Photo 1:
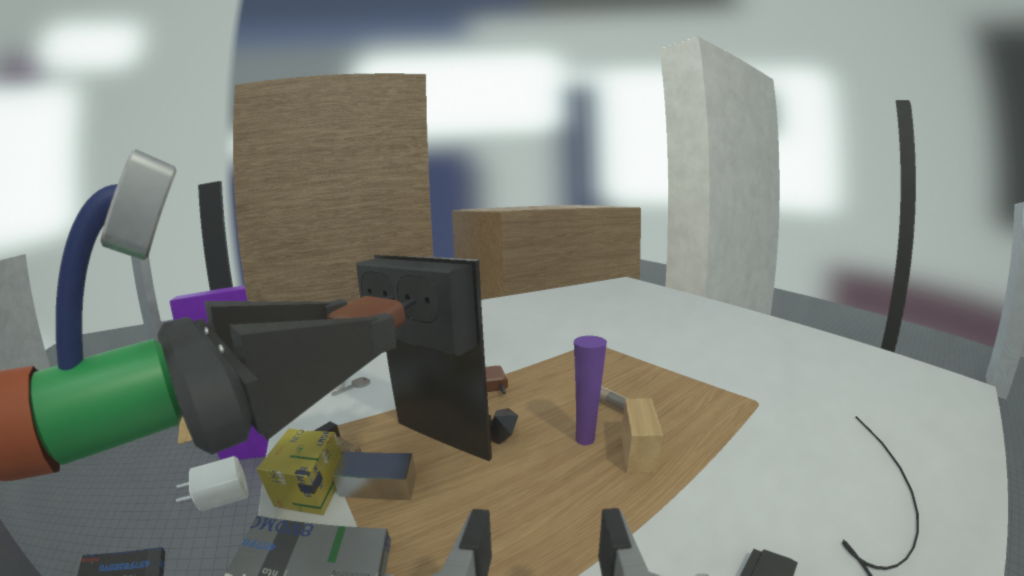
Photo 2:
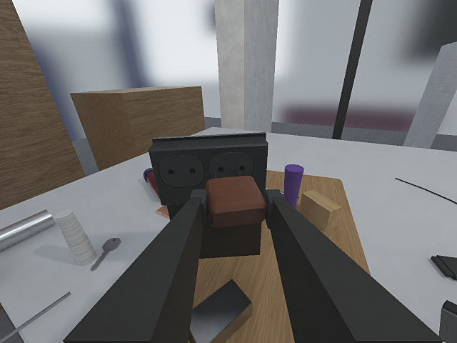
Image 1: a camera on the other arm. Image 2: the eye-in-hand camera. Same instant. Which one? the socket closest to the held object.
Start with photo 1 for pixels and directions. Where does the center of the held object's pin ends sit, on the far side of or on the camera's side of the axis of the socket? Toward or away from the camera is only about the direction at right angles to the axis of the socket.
Far side
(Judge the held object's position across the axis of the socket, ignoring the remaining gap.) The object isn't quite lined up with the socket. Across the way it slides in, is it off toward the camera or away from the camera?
away
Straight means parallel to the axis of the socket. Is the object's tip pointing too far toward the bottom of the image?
No
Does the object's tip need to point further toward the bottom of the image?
Yes
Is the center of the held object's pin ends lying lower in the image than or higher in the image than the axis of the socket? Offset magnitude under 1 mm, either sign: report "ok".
Higher
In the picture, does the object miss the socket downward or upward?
It misses upward in the picture.
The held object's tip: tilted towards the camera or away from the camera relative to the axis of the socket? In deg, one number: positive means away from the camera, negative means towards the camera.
5
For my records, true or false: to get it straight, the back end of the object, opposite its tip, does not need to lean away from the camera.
False
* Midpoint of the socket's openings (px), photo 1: (416, 299)
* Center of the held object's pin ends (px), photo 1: (403, 298)
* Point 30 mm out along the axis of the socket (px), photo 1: (383, 310)
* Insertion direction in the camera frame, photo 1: [0.52, -0.22, 0.83]
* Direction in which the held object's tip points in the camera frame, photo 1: [0.40, -0.32, 0.86]
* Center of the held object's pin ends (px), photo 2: (225, 171)
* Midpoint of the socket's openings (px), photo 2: (231, 169)
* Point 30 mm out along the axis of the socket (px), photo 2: (233, 186)
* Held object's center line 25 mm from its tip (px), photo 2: (231, 189)
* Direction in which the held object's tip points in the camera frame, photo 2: [-0.17, -0.51, 0.84]
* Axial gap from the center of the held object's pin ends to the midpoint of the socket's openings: 8 mm
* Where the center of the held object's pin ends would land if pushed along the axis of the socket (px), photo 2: (225, 167)
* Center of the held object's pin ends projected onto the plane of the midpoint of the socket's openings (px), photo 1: (411, 296)
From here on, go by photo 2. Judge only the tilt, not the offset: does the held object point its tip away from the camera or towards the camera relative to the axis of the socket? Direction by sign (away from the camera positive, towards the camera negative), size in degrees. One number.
-6
